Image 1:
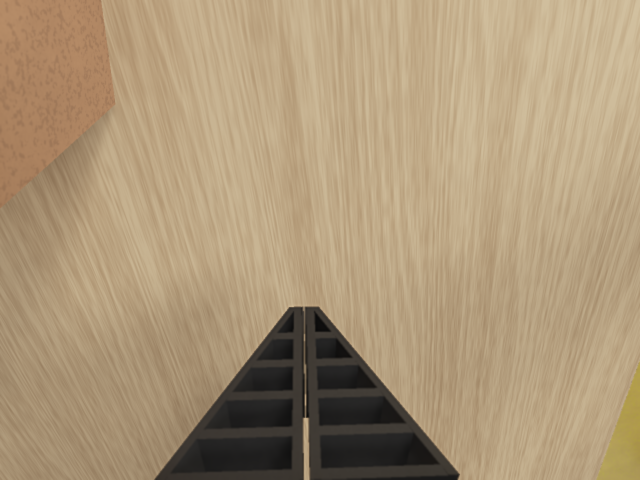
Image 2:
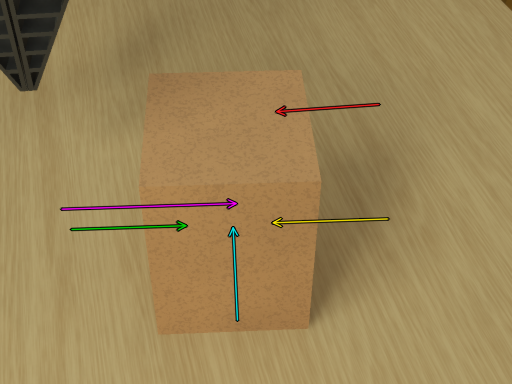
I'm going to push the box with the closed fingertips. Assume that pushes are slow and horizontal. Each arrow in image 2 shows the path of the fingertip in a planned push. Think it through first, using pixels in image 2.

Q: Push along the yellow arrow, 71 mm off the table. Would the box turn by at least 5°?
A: Center of mass: (229, 202)
Path: (387, 218) to (273, 222)
Looking along the push, its line passes 38 mm left of the center of mass.
Pushing on the left turns it clockwise.
Answer: Yes.
